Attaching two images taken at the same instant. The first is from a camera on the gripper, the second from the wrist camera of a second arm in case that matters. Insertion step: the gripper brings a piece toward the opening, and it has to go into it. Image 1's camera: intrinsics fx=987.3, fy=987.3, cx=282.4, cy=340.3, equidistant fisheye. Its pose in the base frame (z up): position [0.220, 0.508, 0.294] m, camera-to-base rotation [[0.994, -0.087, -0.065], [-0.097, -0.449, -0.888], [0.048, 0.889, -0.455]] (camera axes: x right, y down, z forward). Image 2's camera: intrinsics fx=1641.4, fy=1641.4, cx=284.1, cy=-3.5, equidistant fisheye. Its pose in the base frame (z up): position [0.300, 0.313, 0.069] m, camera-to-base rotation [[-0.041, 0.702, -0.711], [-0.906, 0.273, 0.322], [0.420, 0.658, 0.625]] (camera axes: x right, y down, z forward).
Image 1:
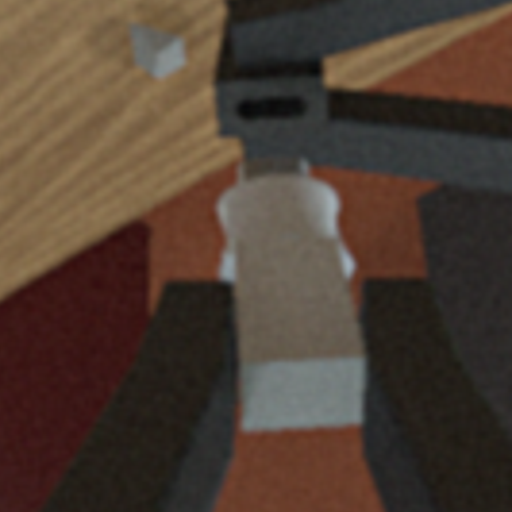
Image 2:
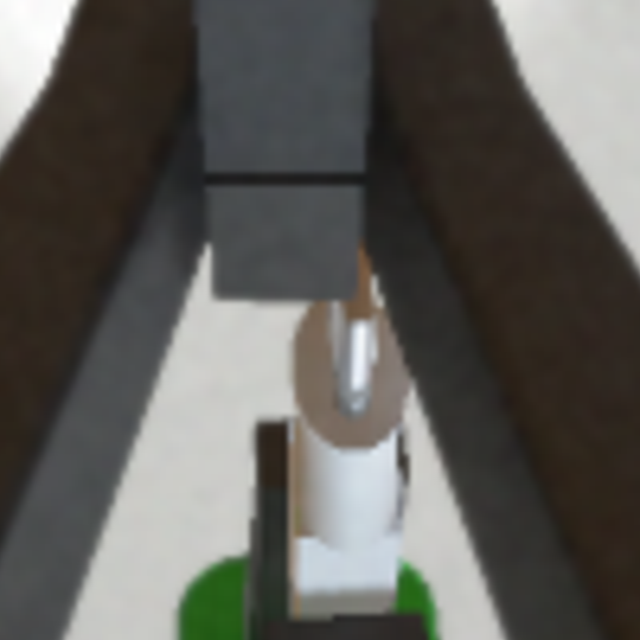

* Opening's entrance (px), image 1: (271, 108)
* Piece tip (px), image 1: (272, 165)
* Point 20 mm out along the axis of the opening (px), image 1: (268, 156)
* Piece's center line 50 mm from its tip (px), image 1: (294, 329)
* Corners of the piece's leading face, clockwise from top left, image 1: (240, 159), (303, 156), (304, 171), (240, 174)
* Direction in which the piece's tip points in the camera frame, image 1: [-0.07, -0.61, 0.79]
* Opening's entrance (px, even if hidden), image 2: (284, 202)
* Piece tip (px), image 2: (354, 273)
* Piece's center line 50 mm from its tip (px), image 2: (340, 543)
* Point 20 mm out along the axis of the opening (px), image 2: (284, 326)
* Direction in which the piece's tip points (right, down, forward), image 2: [0.00, -0.76, -0.65]
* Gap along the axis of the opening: 11 mm
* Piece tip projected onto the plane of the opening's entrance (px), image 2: (358, 201)
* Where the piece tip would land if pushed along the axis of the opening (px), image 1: (273, 138)
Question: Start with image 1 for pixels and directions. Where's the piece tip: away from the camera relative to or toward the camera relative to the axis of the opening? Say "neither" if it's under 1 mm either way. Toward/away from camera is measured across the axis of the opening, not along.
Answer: Away
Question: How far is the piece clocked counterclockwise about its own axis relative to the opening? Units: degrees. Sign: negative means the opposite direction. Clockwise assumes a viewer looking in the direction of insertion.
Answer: -3
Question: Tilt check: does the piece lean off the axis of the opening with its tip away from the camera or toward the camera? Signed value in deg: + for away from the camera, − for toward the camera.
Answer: 0
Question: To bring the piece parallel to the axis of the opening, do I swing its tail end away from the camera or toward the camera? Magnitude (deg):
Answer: 0 degrees
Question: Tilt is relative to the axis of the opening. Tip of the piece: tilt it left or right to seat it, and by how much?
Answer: Right by 5°
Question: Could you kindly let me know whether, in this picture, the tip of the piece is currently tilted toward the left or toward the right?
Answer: The tip is tilted toward the left.
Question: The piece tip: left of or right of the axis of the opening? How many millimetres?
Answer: Right, 1 mm
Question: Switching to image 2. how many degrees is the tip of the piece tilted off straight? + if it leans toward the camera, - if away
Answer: -5°
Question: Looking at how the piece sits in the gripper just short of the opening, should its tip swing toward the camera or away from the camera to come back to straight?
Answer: Its tip should swing 5° toward the camera.
